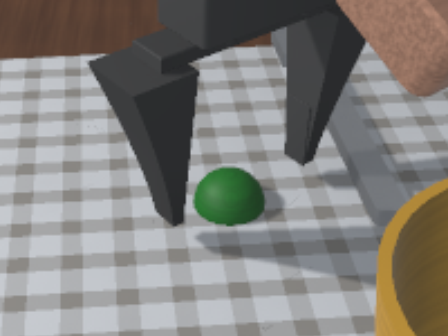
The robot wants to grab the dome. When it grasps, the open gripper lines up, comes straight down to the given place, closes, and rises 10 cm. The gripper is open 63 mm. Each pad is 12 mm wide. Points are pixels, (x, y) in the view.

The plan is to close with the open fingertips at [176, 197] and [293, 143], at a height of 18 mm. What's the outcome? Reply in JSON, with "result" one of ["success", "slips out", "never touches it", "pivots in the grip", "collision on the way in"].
{"result": "never touches it"}
